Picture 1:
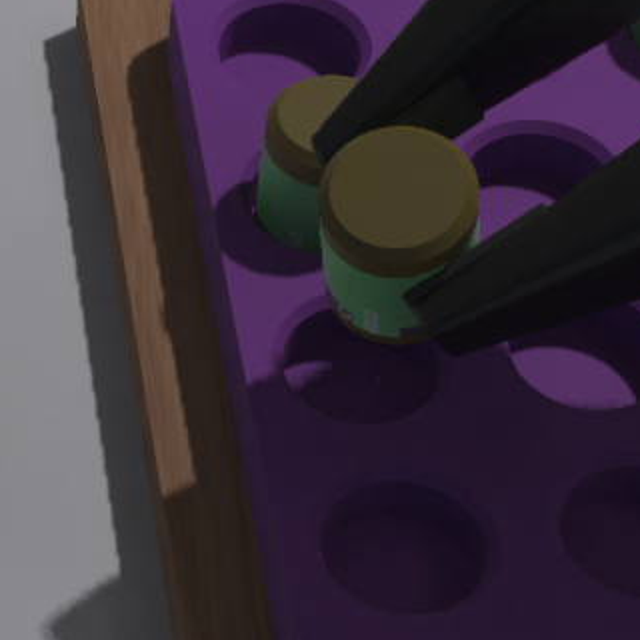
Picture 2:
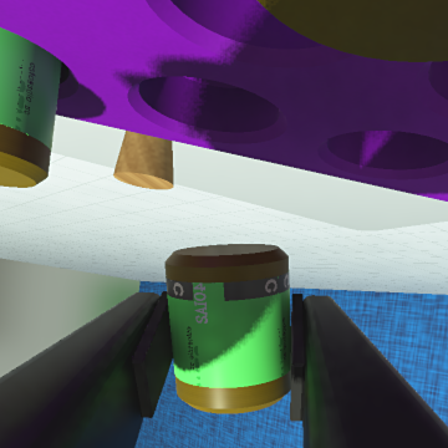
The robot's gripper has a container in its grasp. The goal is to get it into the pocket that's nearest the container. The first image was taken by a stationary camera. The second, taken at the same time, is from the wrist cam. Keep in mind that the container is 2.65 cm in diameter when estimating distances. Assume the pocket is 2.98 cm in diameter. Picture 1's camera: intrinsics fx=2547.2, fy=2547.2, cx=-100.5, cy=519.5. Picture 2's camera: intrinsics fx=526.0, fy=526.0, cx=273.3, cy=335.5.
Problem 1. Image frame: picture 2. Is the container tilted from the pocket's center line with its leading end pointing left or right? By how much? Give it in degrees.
11° left
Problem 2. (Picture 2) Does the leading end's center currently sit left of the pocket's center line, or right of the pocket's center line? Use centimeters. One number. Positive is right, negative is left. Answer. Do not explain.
0.7
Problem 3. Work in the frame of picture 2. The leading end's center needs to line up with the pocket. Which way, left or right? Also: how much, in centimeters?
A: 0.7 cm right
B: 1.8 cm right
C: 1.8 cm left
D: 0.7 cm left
D
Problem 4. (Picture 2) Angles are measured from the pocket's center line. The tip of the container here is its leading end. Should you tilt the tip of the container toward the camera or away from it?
away
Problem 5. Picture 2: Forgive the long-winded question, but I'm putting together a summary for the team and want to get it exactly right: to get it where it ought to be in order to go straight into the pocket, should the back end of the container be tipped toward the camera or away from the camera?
Toward
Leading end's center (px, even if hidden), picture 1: (400, 283)
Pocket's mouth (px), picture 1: (362, 356)
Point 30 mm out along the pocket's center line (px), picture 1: (383, 246)
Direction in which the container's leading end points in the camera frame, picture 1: [0.19, 0.39, 0.90]
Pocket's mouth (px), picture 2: (209, 114)
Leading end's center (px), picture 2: (226, 249)
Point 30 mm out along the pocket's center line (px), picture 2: (191, 254)
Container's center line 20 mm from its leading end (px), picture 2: (232, 338)
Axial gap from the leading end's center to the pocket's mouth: 2.8 cm
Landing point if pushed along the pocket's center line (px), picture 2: (242, 119)
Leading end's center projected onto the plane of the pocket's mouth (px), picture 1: (380, 384)
